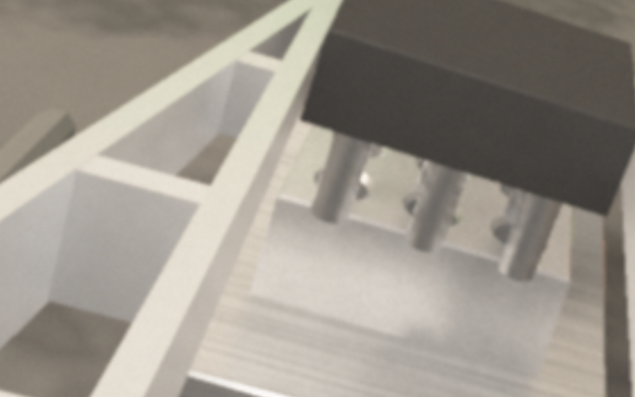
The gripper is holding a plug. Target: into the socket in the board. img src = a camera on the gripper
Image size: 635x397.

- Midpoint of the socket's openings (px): [438, 186]
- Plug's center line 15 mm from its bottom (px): [465, 114]
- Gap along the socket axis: 2.0 mm
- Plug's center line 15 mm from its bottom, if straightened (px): [461, 112]
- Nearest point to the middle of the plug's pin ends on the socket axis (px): [442, 173]
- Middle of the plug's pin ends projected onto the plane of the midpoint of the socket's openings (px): [424, 229]

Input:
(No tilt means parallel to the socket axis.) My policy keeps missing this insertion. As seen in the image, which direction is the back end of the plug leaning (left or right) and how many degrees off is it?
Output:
Right, 2 degrees

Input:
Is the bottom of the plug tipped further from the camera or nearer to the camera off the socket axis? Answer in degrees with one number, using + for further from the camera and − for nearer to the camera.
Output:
+1

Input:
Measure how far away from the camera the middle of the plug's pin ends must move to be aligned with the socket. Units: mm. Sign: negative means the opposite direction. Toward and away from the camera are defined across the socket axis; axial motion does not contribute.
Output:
+11.5

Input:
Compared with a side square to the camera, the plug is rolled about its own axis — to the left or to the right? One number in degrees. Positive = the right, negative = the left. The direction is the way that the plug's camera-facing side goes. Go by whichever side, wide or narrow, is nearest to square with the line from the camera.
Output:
+5
